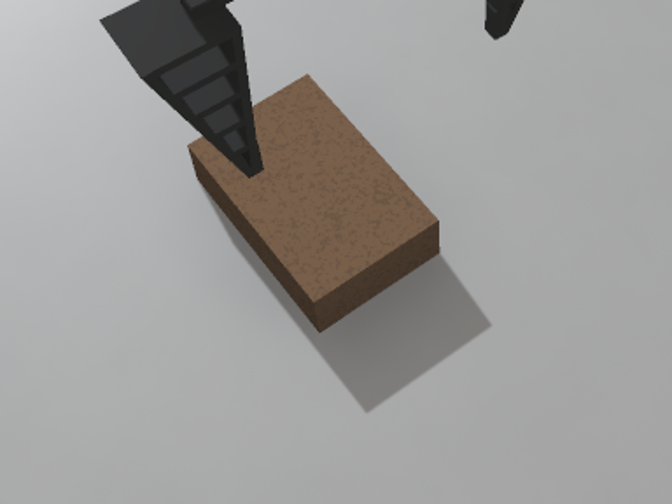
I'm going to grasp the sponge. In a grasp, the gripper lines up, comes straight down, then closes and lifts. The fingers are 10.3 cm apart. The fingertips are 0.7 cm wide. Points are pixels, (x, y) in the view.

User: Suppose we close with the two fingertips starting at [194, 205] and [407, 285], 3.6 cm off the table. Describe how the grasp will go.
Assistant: The fingers miss it, and close on air.
